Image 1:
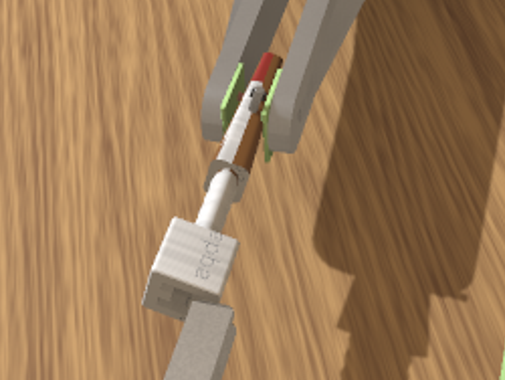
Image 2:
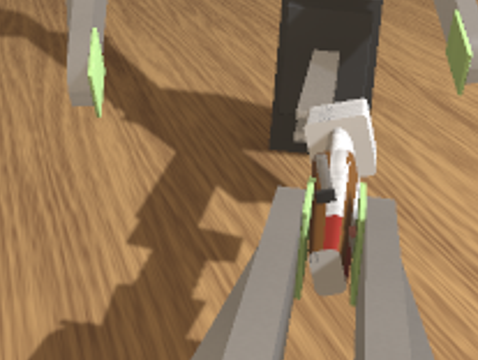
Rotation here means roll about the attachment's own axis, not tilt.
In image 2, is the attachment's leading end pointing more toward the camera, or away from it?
Away

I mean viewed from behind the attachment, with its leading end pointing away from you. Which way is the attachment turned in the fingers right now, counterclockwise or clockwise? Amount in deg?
17 degrees counterclockwise
